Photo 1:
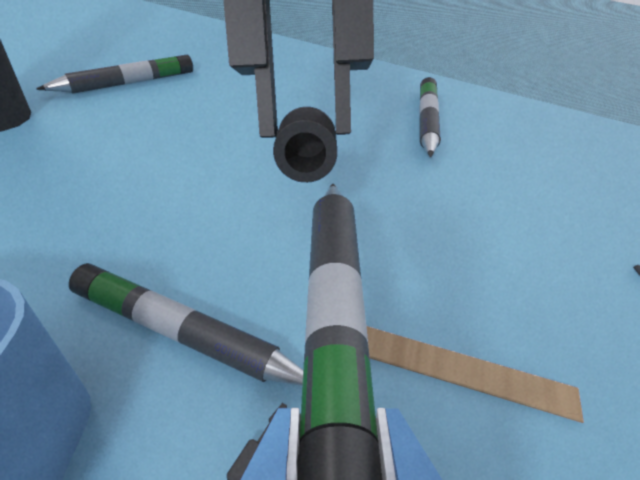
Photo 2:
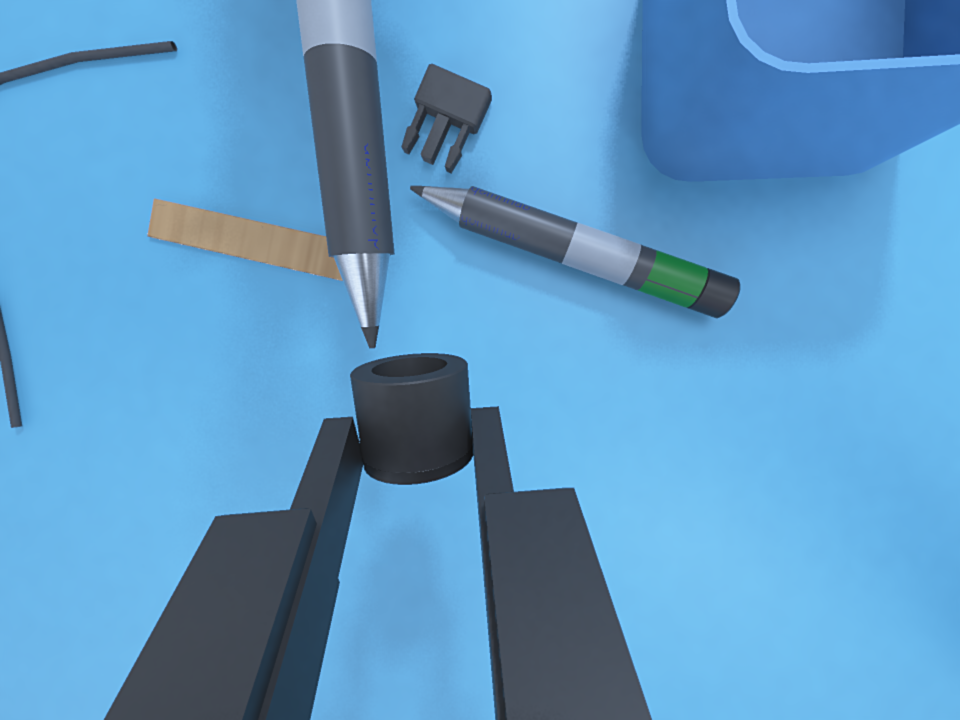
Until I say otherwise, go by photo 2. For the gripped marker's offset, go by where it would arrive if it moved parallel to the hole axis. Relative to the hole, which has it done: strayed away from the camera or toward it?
away
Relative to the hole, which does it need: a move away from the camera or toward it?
toward
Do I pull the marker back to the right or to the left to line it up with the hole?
right
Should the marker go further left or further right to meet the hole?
right
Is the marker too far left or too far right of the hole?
left
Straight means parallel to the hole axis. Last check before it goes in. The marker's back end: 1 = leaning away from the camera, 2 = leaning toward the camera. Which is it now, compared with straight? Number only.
1
